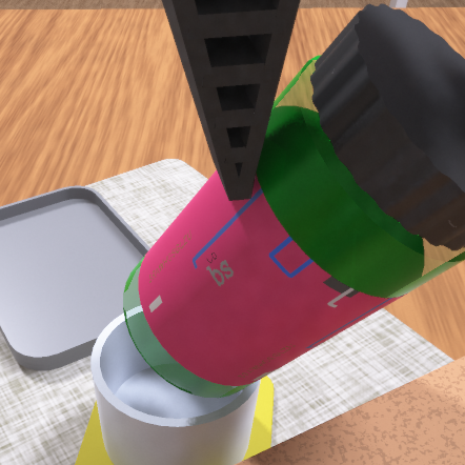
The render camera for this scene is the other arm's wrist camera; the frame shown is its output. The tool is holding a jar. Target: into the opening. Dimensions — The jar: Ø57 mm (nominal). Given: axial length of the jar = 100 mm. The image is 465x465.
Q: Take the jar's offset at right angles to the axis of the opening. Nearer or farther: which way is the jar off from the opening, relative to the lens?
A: Nearer
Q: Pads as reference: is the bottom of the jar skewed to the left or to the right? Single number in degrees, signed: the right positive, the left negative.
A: -26
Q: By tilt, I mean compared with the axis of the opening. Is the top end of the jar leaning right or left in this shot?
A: Right.
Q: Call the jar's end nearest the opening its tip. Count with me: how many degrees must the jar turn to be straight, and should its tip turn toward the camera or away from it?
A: 14 degrees, toward the camera.
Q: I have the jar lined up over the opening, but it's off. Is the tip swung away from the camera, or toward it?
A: Away from the camera.
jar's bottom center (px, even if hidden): (193, 324)
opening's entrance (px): (176, 356)
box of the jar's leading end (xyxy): [126, 259, 253, 394]
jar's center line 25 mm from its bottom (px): (235, 288)
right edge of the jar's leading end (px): (253, 344)
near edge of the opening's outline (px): (174, 418)
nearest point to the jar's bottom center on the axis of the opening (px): (176, 320)
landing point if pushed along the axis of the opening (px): (192, 360)
